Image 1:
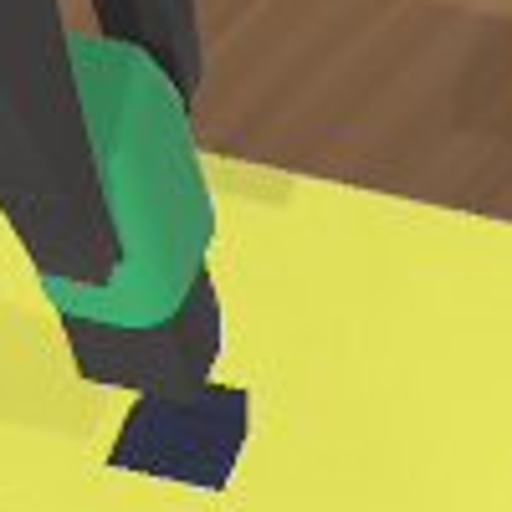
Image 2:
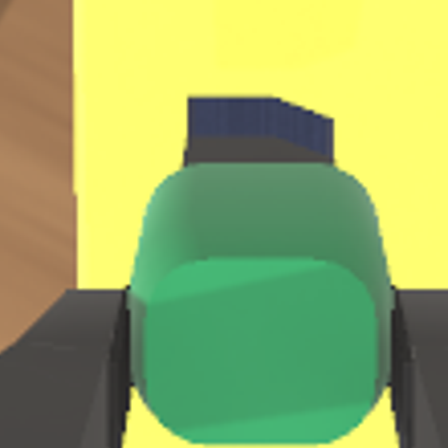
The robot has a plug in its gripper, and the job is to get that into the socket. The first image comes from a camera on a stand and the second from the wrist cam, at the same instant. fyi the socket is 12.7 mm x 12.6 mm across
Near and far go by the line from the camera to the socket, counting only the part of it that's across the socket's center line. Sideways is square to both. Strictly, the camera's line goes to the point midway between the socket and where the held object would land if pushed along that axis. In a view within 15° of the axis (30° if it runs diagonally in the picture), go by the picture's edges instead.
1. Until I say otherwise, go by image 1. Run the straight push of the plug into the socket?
Yes. It's lined up and straight, so push it straight in.
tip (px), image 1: (159, 346)
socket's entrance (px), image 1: (185, 429)
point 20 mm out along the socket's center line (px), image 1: (148, 316)
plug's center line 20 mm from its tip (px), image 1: (121, 228)
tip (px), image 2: (260, 209)
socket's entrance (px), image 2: (260, 168)
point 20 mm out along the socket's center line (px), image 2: (260, 221)
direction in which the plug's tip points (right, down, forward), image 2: [0.00, -0.21, 0.98]
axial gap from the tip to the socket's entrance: 15.0 mm
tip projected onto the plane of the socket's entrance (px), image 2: (260, 170)
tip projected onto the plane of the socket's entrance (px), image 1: (186, 429)
